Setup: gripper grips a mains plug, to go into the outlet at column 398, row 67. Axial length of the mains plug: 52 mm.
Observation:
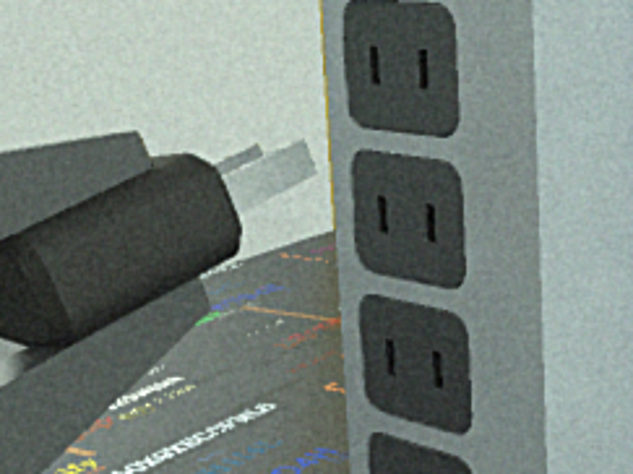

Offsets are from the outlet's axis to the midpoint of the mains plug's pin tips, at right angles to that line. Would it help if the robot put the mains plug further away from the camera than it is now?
No
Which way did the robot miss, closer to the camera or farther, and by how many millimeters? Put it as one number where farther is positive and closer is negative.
+2.1 mm
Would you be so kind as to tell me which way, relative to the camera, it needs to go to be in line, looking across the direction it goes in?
Toward the camera
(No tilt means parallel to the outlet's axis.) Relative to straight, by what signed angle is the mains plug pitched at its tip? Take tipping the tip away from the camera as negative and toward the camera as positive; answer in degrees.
+2°
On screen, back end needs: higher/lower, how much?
Higher, 14°
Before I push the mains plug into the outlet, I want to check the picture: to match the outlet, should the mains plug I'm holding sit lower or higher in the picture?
higher
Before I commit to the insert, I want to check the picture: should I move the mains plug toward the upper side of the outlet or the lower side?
Move it toward the upper side in the picture.
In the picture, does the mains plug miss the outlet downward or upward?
It misses downward in the picture.
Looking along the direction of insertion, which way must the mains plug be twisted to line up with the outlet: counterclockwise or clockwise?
clockwise
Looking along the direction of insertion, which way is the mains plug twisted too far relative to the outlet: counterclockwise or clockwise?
counterclockwise
